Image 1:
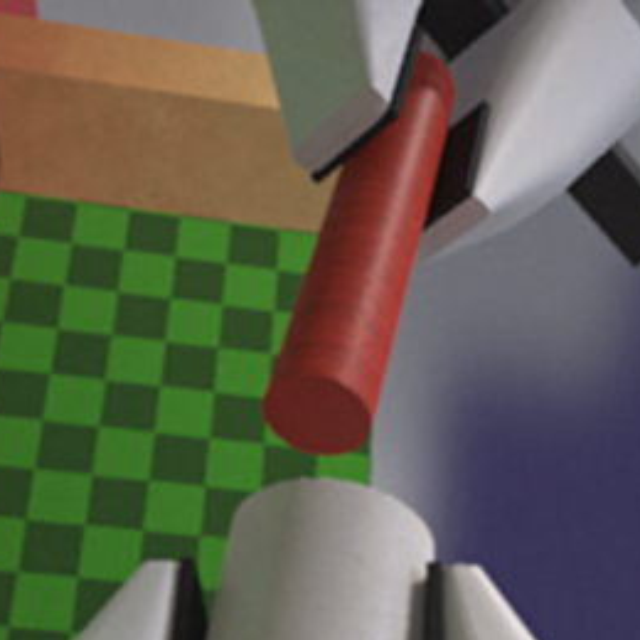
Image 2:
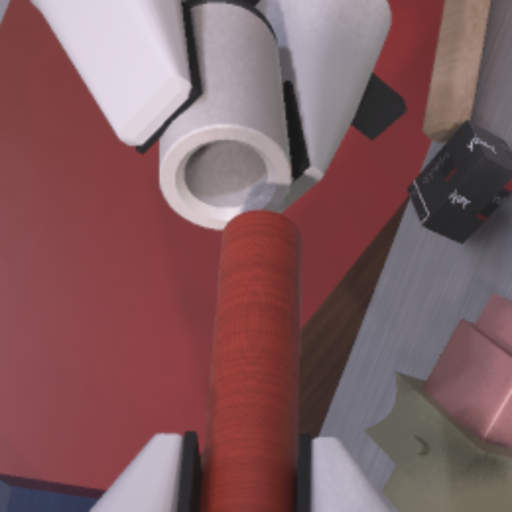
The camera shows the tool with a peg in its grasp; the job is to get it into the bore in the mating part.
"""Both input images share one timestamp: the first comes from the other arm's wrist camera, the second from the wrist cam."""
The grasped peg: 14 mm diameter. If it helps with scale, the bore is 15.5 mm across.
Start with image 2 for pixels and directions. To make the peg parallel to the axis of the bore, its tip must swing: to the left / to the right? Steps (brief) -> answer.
Tip at (262, 240)
50 mm back along its center line: (249, 485)
If it were straight, that would be at (281, 484)
The difference has a component of 32.4 px to the left
At about 6.84 px/mm, that's 32.4 / 6.84 = 4.7 mm
Its tail end leans asin(4.7 / 50) = 5° that way, so its tip points to the right
=> left
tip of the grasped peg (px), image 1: (316, 416)
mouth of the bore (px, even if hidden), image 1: (332, 540)
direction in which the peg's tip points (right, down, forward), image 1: [-0.17, 0.79, -0.59]
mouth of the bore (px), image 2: (226, 181)
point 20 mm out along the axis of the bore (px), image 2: (230, 260)
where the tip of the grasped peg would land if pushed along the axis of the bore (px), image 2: (257, 179)
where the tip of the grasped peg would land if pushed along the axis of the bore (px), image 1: (298, 517)
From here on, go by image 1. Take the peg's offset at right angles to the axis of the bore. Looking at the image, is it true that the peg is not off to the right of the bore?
Yes
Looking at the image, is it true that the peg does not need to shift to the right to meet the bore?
No
